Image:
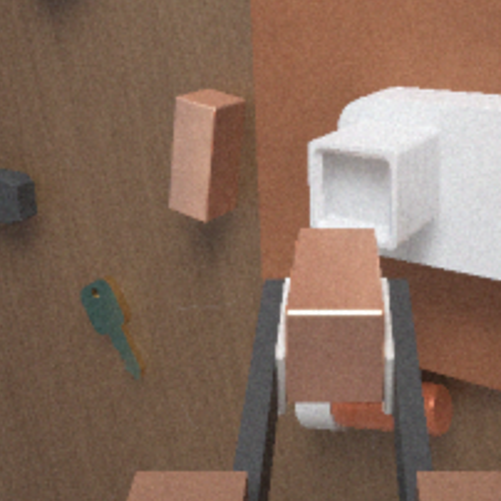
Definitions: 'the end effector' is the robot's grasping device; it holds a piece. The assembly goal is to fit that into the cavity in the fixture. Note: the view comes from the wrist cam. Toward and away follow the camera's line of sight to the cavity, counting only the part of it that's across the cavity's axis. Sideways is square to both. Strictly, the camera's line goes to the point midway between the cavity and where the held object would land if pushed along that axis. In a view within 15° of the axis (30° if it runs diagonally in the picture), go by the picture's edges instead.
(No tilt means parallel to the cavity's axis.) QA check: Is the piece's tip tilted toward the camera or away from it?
The tip is tilted 26° away from the camera.

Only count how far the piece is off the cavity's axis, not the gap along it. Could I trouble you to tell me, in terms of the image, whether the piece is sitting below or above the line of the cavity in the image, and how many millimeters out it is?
Below, 11 mm

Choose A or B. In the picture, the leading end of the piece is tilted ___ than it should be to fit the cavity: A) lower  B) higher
B
